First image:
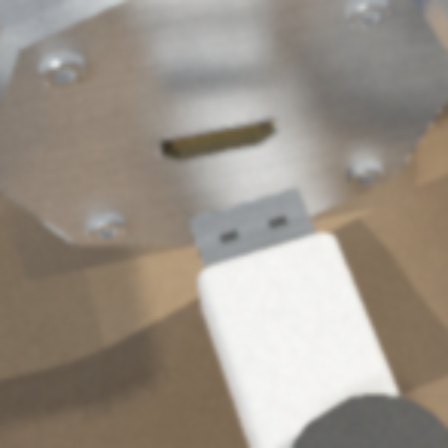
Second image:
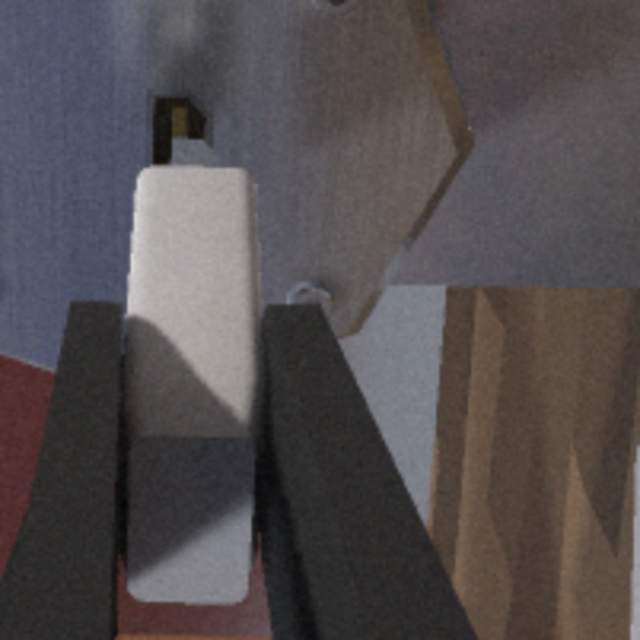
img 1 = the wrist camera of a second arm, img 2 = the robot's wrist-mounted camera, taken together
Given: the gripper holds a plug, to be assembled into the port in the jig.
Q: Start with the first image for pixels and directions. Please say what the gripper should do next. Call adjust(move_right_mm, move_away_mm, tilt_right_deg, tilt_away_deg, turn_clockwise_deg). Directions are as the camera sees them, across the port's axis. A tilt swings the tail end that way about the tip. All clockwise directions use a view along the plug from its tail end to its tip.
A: adjust(-1.1, -1.4, -6, 1, 0)
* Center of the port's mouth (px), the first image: (218, 141)
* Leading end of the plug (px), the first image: (244, 211)
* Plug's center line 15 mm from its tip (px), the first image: (282, 311)
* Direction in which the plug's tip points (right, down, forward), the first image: [-0.36, -0.79, 0.49]
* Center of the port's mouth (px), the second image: (178, 162)
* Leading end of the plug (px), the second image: (194, 206)
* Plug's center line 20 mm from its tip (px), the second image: (193, 312)
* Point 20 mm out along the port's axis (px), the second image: (180, 276)
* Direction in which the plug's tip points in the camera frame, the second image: [0.03, -0.49, 0.87]
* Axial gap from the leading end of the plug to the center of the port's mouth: 10.0 mm
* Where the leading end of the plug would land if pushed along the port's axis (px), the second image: (192, 152)
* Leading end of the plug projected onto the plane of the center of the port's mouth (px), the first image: (228, 145)
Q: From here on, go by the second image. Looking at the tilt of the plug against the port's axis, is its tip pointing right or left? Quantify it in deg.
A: 1.1° right
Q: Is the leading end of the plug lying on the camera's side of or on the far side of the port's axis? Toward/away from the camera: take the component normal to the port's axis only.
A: Camera's side
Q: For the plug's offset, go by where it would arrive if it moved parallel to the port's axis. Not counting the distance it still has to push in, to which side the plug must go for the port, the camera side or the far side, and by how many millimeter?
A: To the far side, 1.1 mm.
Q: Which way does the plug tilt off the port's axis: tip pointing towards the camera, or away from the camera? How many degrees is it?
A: 5.8° away
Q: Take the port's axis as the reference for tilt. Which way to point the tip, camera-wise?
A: Toward the camera.
